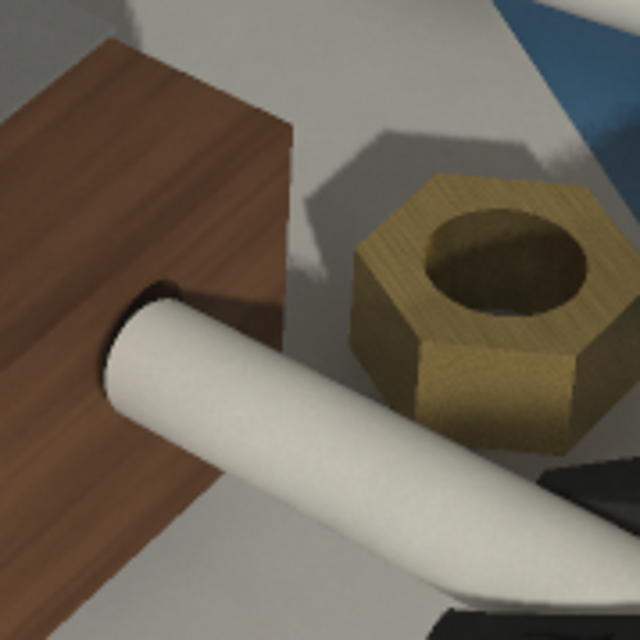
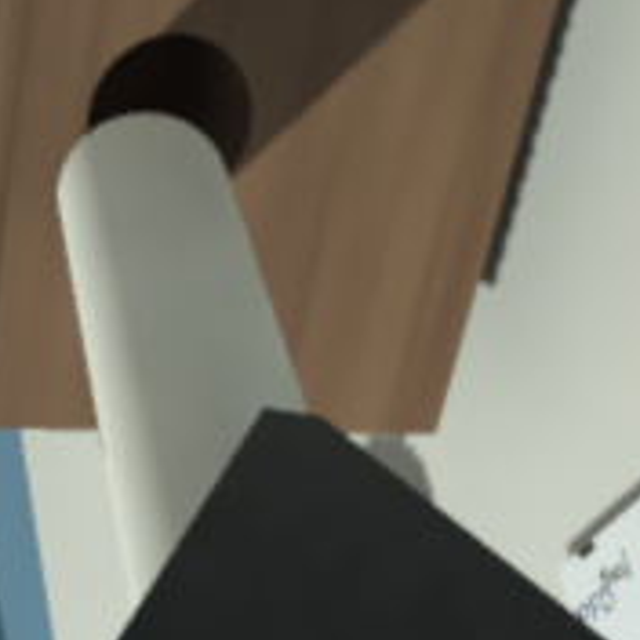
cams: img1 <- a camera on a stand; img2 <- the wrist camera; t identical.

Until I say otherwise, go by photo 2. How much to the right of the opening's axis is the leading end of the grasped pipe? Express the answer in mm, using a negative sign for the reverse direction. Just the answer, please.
-5.0
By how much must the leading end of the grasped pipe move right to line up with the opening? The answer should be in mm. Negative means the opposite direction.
5.0
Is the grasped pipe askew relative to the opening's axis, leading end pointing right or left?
right
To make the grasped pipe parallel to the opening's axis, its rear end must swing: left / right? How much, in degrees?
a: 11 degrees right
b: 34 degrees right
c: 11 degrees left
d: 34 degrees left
a
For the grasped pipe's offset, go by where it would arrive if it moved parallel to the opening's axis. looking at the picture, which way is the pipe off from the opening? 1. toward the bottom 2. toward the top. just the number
1
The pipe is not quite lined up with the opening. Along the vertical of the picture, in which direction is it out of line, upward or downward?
Downward
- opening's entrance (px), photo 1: (142, 338)
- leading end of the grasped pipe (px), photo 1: (151, 358)
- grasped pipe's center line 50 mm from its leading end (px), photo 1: (437, 511)
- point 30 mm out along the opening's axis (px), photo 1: (328, 437)
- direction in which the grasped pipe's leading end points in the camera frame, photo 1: [-0.61, -0.32, 0.72]
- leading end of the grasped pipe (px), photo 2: (143, 193)
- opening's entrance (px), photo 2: (171, 122)
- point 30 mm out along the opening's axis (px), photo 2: (283, 236)
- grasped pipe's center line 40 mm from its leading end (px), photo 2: (205, 430)
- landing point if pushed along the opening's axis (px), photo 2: (126, 173)
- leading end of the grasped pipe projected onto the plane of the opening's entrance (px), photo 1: (117, 340)
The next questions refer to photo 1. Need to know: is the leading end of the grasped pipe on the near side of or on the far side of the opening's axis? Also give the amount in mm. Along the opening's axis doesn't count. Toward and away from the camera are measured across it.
near side, 6.5 mm
